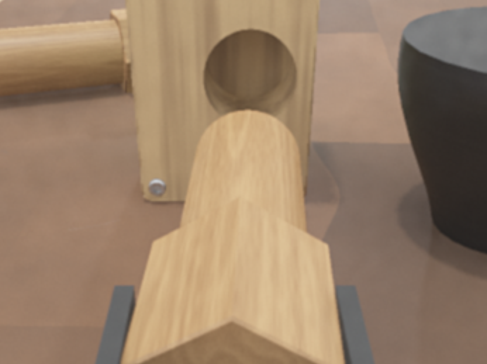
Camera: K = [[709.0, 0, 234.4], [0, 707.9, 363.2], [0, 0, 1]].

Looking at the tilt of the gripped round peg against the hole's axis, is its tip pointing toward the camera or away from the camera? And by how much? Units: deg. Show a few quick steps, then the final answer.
Tip at [247, 160]
50 mm back along its center line: [242, 253]
If it were straight, that would be at [251, 256]
The difference has a component of 3.1 px toward the camera
At about 4.28 px/mm, that's 3.1 / 4.28 = 0.7 mm
Its back end leans asin(0.7 / 50) = 1° that way, so its tip points away from the camera
So: Away, 1 degree

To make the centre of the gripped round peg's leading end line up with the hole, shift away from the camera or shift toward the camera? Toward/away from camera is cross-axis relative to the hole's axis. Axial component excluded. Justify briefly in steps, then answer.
Tip at [247, 160], hole at [250, 79]
Gap along the axis ≈ 44.8 mm
Pushed straight in, it lands at [245, 103]
Its miss has a component of 23.5 px away from the camera
Scale that way ≈ 3.32 px/mm
Offset = 23.5 / 3.32 = 7.1 mm
So: Toward

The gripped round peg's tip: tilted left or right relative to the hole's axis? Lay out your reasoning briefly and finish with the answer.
Tip at [247, 160]
50 mm back along its center line: [242, 253]
If it were straight, that would be at [251, 256]
The difference has a component of 8.9 px left
At about 4.88 px/mm, that's 8.9 / 4.88 = 1.8 mm
Its back end leans asin(1.8 / 50) = 2° that way, so its tip points right
So: Right

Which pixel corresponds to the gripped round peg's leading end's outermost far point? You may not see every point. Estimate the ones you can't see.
[249, 201]

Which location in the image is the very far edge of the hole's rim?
[252, 125]

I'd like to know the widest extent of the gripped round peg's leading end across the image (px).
88 px

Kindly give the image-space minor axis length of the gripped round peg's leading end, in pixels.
85 px

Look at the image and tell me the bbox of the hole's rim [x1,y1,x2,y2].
[203, 29, 296, 125]

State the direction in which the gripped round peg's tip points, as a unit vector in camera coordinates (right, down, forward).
[0.04, -0.61, 0.79]
